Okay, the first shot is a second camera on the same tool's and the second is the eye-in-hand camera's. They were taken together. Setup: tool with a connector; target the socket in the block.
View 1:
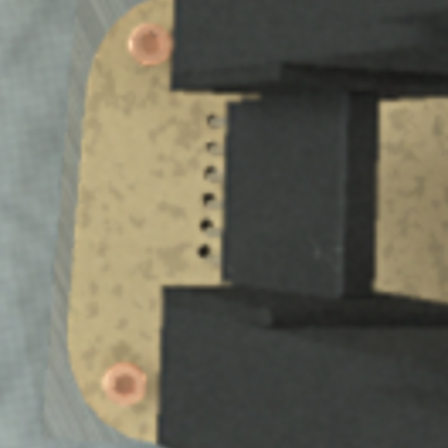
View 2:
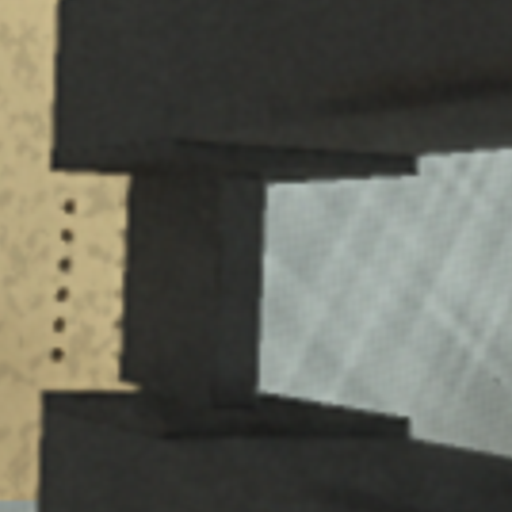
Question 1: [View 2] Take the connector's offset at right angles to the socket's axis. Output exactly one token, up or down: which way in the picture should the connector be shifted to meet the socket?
down
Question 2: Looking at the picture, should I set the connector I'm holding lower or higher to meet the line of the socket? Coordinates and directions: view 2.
lower
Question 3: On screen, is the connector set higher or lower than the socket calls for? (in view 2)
higher
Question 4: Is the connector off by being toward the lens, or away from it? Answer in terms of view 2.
Away from the lens, 0.6 mm.
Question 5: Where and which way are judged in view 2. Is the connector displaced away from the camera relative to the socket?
Yes
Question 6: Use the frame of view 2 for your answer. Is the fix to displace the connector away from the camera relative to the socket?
No
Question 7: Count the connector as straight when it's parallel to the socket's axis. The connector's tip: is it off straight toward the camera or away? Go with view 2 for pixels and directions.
Away, by 20°.
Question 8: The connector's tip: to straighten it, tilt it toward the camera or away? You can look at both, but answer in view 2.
Toward, by 20°.
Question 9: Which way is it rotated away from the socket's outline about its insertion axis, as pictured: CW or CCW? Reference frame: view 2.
CCW
